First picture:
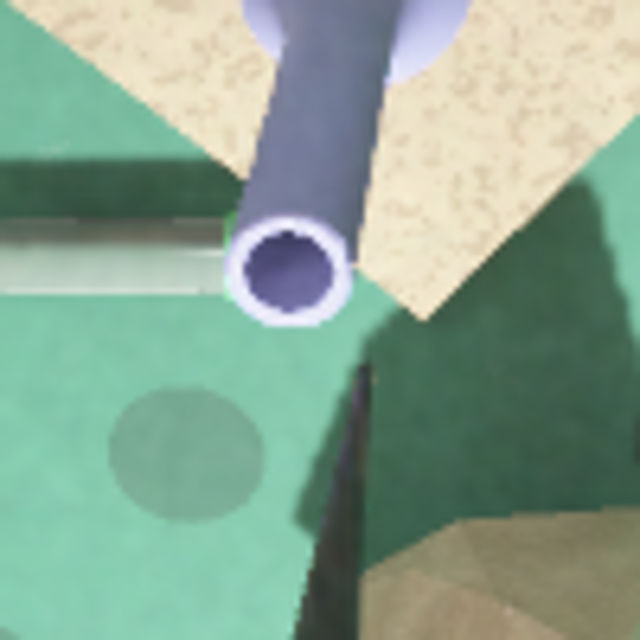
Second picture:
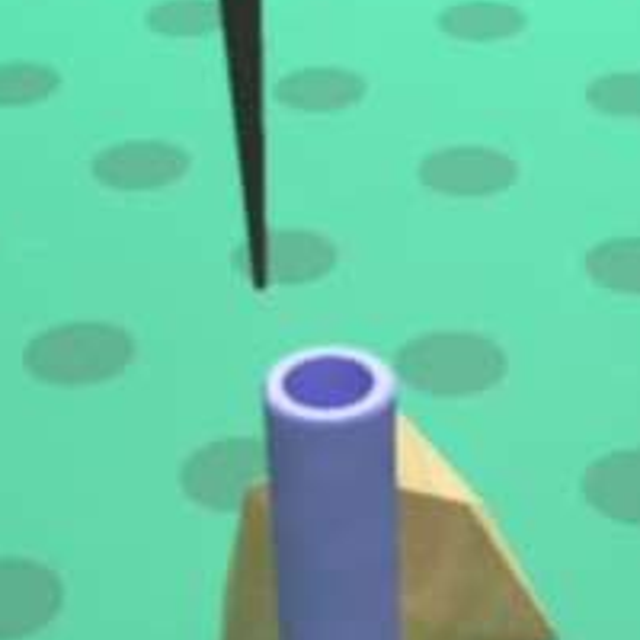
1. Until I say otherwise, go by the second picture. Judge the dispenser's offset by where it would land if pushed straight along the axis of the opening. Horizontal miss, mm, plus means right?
-4.5 mm
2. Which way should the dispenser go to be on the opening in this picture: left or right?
right
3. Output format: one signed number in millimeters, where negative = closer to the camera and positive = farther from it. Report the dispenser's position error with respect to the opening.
7.2
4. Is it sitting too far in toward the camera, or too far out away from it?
Too far out away from it
